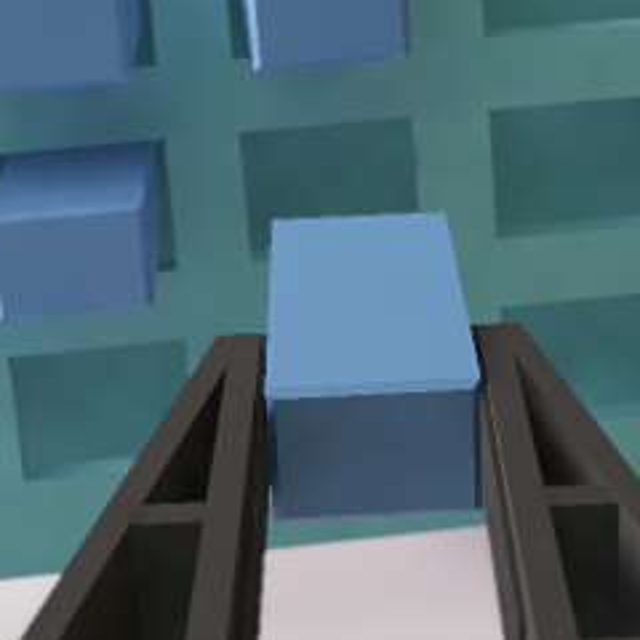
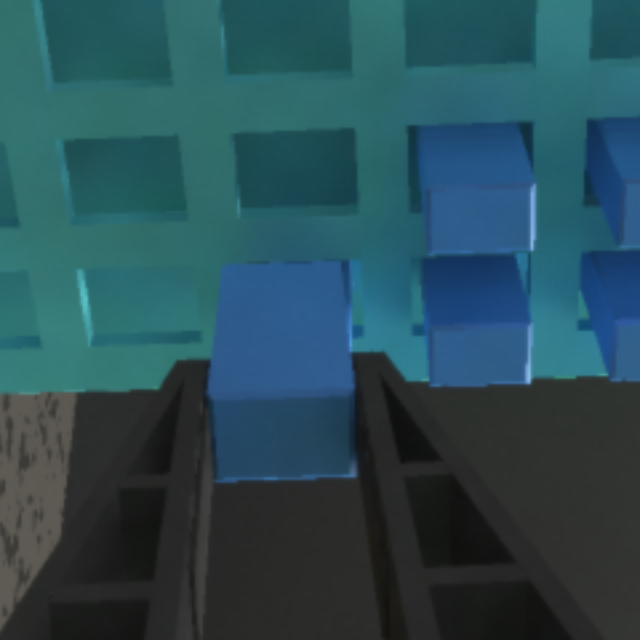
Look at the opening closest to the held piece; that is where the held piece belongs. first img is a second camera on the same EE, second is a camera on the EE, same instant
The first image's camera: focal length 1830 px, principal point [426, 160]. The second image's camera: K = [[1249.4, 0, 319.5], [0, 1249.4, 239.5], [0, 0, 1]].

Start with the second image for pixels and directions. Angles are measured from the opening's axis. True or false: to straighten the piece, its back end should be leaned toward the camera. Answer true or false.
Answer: false
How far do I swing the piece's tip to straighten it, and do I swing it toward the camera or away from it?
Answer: 5°, toward the camera
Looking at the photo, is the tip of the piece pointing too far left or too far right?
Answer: It's pointing too far left.
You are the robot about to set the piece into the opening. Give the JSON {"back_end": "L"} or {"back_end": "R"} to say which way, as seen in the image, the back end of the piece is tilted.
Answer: {"back_end": "R"}
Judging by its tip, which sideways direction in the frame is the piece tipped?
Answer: Left
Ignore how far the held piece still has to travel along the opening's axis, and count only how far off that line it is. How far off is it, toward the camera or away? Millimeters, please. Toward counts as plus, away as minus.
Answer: -1.9 mm
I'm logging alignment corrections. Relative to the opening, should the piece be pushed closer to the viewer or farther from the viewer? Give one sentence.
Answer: It should be pushed closer to the viewer.
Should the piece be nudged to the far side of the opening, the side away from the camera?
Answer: No
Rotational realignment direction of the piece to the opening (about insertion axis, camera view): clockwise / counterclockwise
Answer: counterclockwise
